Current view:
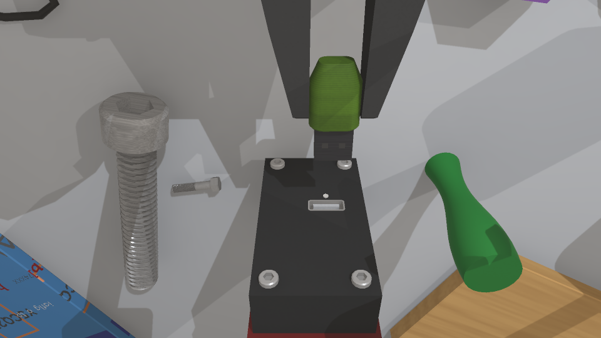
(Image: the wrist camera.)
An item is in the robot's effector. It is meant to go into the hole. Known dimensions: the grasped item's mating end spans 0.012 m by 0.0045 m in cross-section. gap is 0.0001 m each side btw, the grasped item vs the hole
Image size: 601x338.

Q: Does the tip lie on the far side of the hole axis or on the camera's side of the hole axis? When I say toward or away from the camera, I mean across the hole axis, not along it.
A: Camera's side
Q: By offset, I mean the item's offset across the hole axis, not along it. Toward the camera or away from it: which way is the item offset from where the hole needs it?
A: Toward
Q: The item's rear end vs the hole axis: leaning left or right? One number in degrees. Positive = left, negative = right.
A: +1
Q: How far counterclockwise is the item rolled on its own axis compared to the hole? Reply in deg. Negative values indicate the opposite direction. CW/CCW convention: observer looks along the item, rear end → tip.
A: 0
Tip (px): [332, 156]
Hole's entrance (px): [326, 205]
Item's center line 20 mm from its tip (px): [334, 100]
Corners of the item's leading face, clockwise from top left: [313, 153], [350, 152], [351, 160], [314, 161]
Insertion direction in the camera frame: [0.00, 0.81, 0.58]
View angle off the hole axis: 49°
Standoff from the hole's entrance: 25 mm
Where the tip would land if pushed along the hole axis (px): [329, 215]
